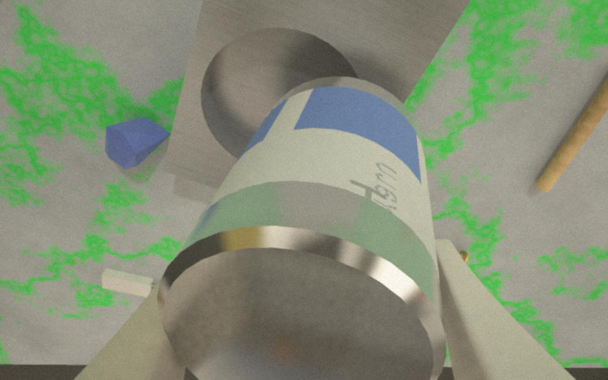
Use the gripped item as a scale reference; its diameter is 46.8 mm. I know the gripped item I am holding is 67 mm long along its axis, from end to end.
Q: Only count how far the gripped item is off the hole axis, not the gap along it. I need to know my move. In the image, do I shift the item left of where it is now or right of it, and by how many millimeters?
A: Left of it, 18 mm
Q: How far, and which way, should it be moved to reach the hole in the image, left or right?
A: 18 mm left
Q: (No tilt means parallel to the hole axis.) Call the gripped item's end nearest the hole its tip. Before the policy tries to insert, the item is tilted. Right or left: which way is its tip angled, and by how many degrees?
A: Right, 8 degrees
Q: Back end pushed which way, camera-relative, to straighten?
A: Away from the camera.
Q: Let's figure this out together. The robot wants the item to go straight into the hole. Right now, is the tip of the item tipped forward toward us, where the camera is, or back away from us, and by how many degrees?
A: Back away from us, 7 degrees.
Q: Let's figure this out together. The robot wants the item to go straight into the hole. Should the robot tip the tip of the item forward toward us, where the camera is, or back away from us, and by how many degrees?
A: Forward toward us, 7 degrees.
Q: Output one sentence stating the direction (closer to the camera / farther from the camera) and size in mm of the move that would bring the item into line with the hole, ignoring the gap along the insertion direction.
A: Move it 7 mm closer to the camera.
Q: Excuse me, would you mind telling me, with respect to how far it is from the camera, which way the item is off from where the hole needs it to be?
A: Too far from the camera
